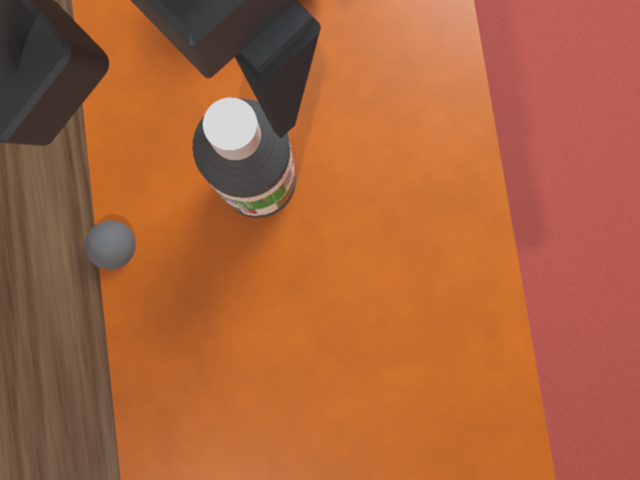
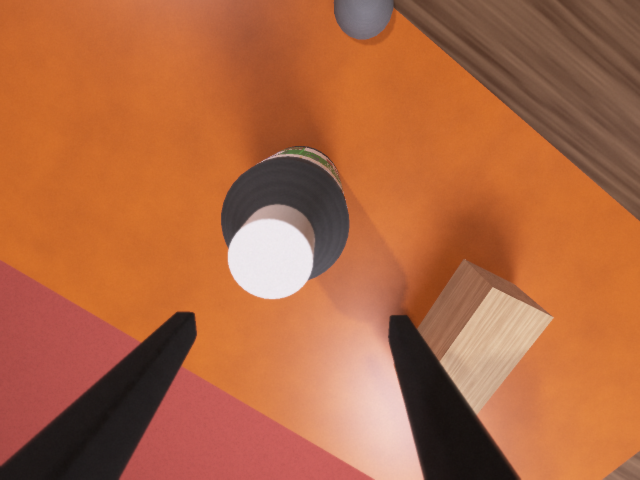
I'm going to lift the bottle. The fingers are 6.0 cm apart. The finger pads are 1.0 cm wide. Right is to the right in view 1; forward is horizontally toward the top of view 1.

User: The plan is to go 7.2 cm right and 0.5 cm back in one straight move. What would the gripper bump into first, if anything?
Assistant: Nothing
